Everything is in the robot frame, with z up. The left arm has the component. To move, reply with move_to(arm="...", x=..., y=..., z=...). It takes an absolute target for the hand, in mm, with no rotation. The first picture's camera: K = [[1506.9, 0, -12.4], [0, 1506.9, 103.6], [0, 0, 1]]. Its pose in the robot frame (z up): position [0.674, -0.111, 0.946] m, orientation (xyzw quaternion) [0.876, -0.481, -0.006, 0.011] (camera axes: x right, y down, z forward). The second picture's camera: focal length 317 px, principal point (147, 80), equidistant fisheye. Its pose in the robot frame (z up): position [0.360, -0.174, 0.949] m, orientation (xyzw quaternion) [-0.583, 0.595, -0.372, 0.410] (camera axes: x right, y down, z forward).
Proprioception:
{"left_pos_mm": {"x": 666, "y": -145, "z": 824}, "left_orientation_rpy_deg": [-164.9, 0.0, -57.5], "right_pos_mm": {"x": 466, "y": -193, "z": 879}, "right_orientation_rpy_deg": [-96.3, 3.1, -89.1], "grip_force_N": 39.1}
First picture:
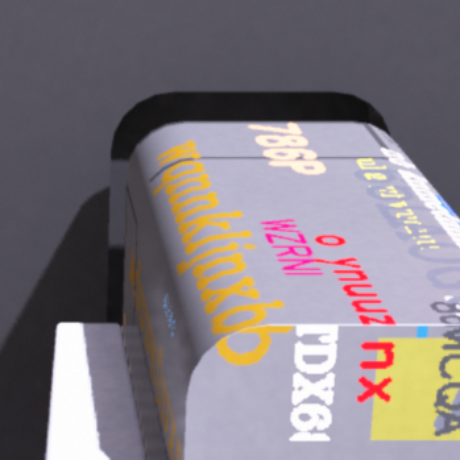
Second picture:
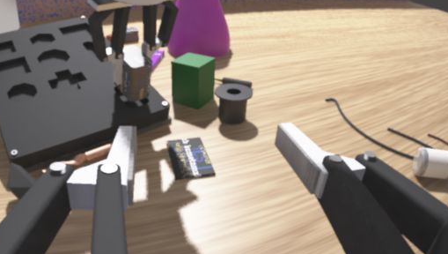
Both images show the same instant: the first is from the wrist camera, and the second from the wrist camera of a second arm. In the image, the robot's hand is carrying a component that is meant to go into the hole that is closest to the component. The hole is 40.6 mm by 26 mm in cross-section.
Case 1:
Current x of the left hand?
666
